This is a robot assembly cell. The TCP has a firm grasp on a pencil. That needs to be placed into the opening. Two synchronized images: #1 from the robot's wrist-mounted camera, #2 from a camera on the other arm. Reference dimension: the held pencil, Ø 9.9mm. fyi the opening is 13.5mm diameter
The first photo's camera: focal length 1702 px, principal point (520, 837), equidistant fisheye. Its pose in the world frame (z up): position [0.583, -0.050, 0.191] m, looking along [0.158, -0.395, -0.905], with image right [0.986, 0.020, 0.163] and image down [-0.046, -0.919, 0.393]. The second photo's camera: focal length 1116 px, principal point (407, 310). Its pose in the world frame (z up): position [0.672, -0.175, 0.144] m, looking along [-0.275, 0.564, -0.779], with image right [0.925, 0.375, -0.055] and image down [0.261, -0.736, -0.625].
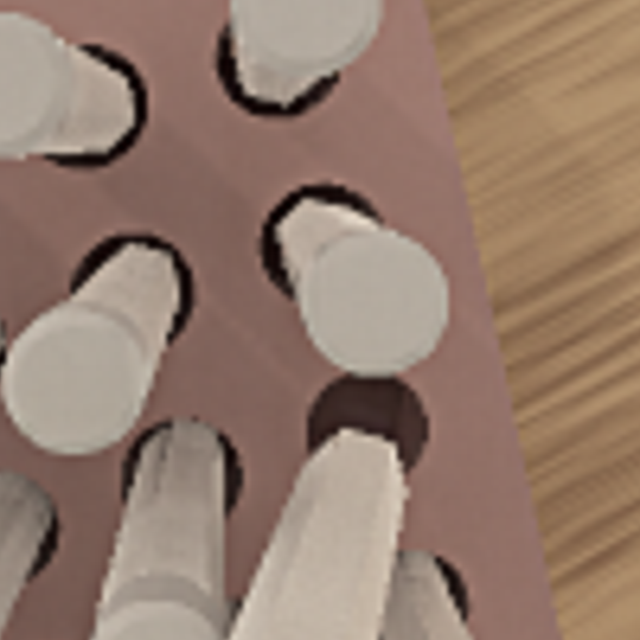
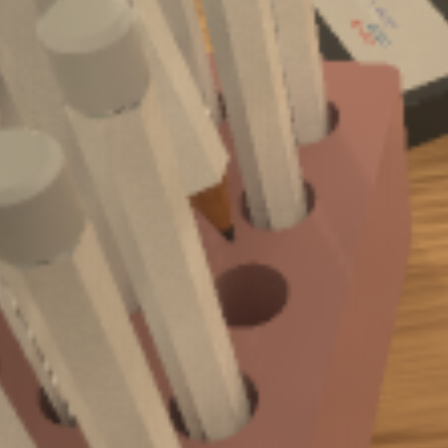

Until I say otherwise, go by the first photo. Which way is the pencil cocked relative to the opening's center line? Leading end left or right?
right

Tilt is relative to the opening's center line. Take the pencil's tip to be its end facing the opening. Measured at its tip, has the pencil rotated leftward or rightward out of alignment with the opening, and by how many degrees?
Rightward, 8.7°

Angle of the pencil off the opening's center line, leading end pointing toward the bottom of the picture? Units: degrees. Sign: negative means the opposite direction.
-3.1
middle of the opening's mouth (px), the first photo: (367, 430)
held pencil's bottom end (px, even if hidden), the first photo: (367, 441)
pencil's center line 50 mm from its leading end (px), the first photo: (319, 595)
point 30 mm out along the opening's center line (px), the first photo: (392, 484)
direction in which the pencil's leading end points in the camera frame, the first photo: [-0.01, -0.45, 0.89]
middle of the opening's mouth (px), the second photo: (247, 295)
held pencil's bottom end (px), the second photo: (232, 240)
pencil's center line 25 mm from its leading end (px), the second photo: (171, 118)
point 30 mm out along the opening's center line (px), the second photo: (212, 158)
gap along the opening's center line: 11.8 mm
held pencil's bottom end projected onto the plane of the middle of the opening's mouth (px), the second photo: (245, 289)
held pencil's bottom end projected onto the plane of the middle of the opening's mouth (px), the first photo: (359, 422)
